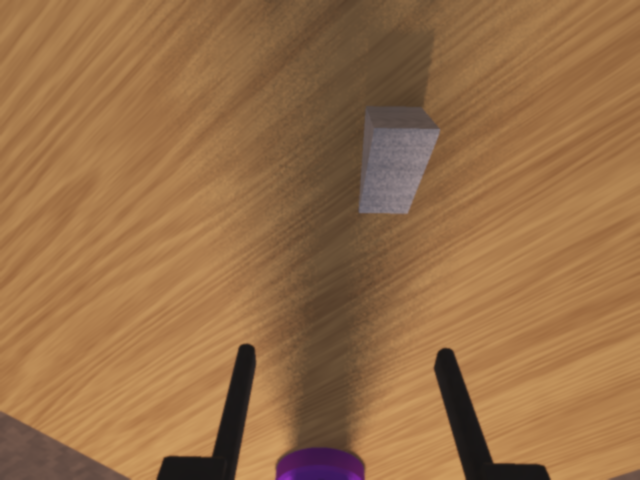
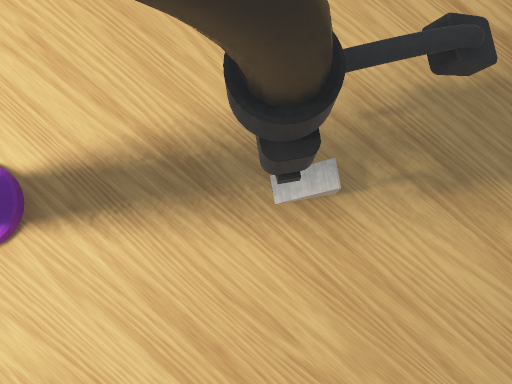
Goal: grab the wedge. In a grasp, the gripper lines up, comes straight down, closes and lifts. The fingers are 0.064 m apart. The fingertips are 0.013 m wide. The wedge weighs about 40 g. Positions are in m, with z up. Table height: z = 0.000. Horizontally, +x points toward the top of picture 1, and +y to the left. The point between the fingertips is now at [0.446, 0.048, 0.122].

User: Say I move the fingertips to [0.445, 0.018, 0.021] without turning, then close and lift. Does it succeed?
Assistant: No
